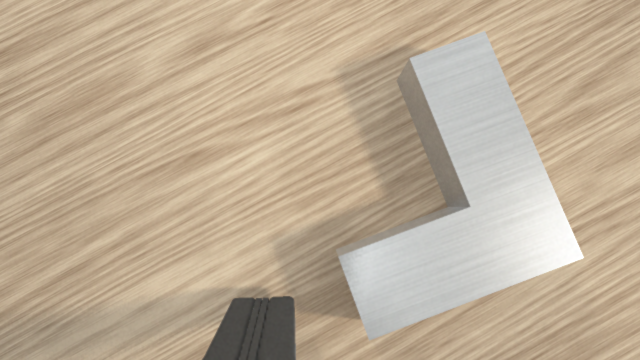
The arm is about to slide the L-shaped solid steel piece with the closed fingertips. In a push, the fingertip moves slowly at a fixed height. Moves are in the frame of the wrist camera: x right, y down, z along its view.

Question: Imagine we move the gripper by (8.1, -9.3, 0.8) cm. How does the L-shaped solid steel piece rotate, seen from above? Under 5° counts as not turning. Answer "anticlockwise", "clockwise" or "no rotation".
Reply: clockwise
